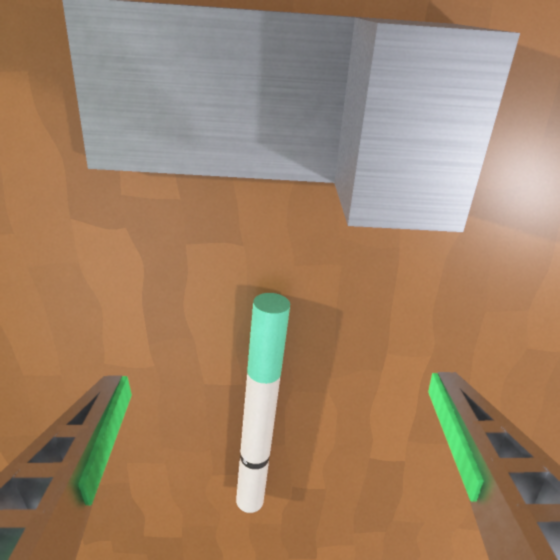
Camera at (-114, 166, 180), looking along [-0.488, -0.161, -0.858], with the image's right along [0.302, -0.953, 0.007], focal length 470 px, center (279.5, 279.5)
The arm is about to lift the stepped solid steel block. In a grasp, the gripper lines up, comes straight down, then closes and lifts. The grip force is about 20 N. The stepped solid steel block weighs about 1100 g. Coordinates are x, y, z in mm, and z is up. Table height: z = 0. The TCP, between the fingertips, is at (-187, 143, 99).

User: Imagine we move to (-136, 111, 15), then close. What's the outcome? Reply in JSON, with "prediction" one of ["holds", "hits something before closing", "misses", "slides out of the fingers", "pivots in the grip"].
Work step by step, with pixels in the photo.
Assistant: Open fingertips: (308, 126) and (510, 125)
Their height above the table: 15 mm
Way in: clear.
The fingers overlap it by 35 mm from their tips.
Width at the pads: 35 mm
Once gripped, the pads press on it head-on.
Weight: about 1100 g
Center of mass: (333, 110), 21 mm horizontally from the middle of where it's gripped
The pads can hold that.
Answer: {"prediction": "holds"}

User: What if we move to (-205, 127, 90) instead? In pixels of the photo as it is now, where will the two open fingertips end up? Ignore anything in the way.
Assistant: (186, 422) and (441, 419)

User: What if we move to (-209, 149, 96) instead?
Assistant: (94, 433) and (362, 430)

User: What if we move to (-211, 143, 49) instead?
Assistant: (158, 332) and (358, 330)

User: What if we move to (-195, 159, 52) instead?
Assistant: (113, 288) and (330, 285)

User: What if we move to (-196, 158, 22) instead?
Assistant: (140, 248) and (324, 247)

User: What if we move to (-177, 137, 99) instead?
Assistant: (163, 361) and (474, 358)
